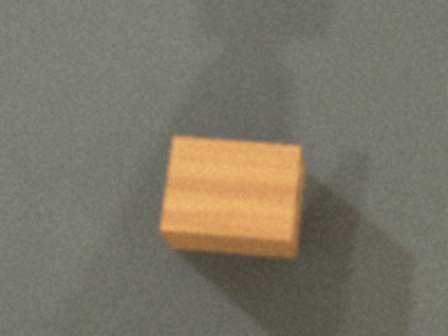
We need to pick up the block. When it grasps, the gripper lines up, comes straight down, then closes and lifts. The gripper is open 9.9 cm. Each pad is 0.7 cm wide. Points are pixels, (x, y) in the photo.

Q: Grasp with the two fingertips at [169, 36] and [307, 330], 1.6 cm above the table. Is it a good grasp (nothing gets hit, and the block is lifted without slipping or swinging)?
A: Yes.
